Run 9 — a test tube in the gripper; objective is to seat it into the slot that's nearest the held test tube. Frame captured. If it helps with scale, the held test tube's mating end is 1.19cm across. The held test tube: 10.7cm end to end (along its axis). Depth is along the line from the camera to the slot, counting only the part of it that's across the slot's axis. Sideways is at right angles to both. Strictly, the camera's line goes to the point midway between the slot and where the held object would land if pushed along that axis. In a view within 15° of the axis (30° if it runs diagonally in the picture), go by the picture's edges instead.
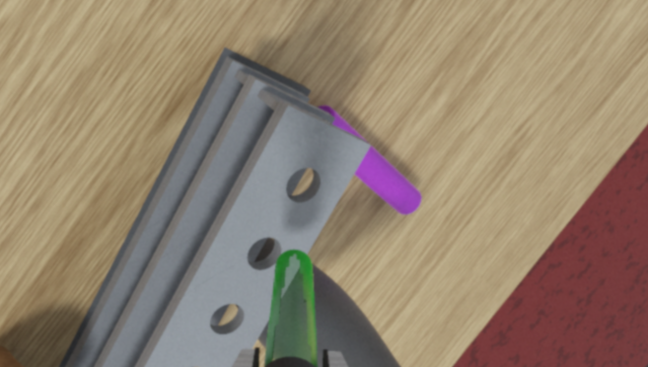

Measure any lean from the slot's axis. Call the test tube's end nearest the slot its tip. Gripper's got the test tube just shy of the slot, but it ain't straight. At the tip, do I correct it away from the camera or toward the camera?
Toward

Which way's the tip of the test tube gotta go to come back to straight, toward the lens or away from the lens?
Toward

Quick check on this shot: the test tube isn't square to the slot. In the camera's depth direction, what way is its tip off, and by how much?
Away from the camera, 29°

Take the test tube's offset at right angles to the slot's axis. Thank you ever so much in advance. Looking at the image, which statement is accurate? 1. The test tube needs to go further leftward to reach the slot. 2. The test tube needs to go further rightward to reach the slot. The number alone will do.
1

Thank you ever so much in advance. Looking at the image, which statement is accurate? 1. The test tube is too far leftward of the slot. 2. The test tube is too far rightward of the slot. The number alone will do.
2

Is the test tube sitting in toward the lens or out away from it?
in

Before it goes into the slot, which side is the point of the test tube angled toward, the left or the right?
It's angled toward the right.

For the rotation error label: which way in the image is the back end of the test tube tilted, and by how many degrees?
Left, 11°
